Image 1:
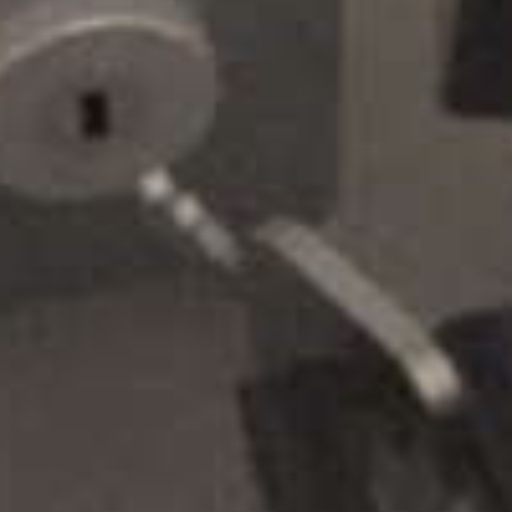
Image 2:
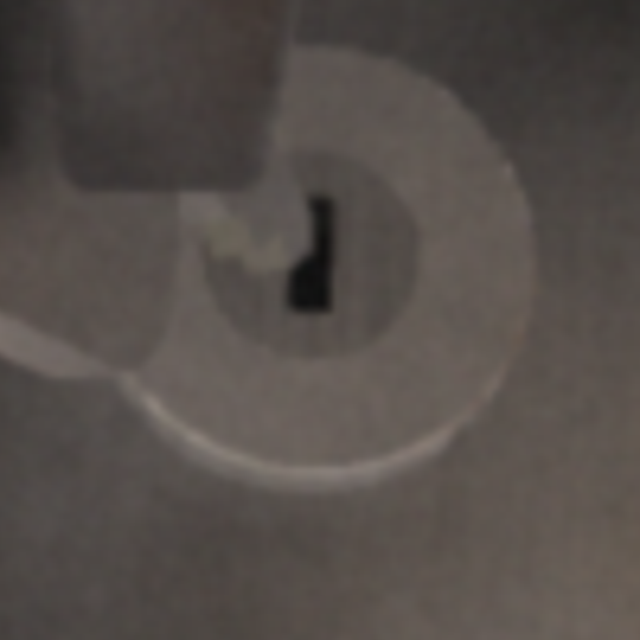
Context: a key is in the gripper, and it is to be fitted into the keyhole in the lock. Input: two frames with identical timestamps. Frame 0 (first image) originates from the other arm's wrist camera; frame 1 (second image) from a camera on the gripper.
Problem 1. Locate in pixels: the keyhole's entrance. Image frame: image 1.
[94, 114]
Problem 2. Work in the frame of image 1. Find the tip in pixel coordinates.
[134, 175]
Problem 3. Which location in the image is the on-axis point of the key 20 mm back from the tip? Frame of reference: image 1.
[266, 294]
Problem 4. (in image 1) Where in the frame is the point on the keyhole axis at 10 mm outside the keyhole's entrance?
[116, 186]
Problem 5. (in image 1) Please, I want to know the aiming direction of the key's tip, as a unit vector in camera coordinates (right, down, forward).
[-0.65, -0.55, 0.53]
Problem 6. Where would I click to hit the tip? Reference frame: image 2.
[289, 234]
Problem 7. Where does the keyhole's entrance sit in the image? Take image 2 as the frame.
[311, 254]
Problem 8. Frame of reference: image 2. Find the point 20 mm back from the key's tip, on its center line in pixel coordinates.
[135, 133]
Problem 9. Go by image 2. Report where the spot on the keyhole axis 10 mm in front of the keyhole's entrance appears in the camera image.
[322, 208]
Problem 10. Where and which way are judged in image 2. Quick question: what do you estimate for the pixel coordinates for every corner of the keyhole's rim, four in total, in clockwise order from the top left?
[290, 194], [337, 197], [332, 314], [285, 311]
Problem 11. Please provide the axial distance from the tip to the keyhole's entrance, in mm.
10.7
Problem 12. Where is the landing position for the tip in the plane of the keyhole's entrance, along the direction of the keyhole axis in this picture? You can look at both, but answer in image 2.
[279, 282]
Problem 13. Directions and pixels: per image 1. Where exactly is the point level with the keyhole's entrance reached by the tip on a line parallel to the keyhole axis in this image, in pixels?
[111, 99]
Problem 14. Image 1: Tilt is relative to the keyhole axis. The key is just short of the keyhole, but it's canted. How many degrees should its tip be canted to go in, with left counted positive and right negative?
-25°
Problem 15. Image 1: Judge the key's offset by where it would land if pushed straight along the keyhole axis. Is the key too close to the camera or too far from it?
Too close
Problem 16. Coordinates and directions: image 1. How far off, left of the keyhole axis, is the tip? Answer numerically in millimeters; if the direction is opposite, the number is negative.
-2.0
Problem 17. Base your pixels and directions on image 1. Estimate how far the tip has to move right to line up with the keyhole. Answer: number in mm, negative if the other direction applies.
-2.0
